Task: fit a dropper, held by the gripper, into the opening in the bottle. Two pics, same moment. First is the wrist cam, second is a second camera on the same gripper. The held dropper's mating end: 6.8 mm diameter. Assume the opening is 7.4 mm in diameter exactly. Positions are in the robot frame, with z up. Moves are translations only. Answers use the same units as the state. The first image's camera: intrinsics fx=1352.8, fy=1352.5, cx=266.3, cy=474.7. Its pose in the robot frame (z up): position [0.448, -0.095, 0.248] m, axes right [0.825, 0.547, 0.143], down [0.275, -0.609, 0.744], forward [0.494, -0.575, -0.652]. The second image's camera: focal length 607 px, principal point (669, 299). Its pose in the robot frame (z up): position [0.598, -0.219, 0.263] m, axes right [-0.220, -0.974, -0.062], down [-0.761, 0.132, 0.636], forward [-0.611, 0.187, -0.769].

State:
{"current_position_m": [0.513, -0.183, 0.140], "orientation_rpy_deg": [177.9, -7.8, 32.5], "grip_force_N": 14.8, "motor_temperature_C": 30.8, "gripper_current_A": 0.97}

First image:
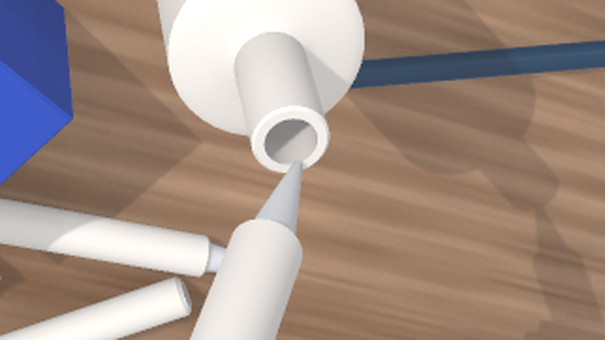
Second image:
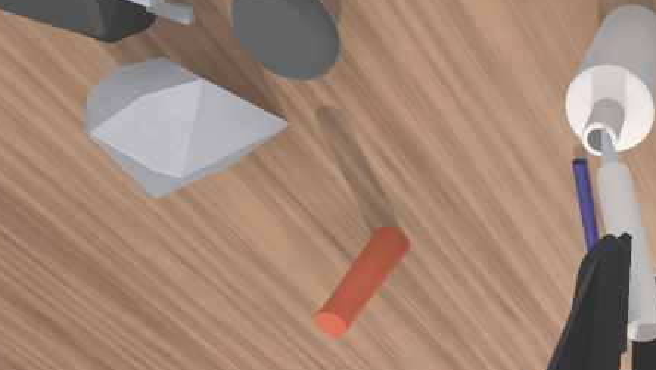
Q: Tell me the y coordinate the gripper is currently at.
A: -0.183
